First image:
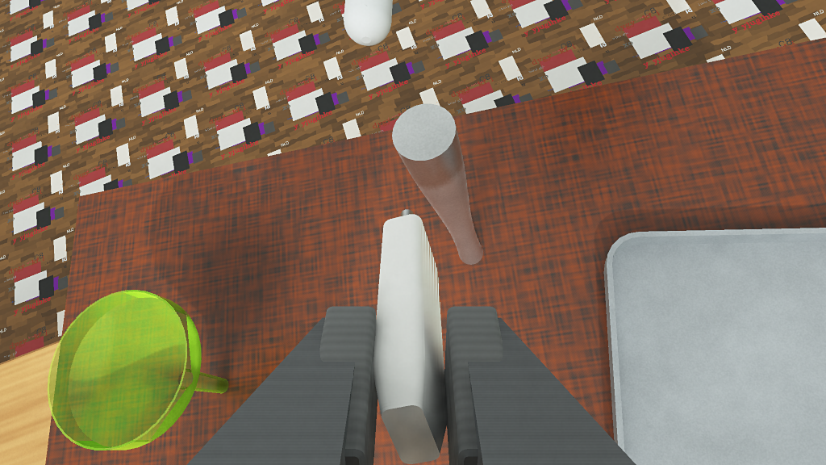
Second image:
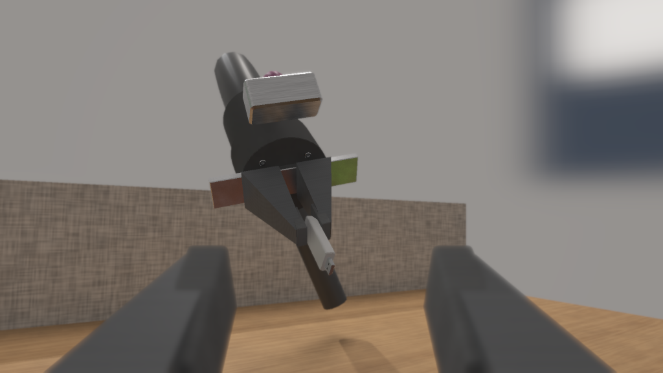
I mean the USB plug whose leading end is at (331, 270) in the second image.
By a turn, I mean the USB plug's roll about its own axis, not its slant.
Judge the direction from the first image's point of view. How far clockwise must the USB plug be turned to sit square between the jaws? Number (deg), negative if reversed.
+16
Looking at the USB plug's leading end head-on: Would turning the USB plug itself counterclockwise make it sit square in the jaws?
Yes
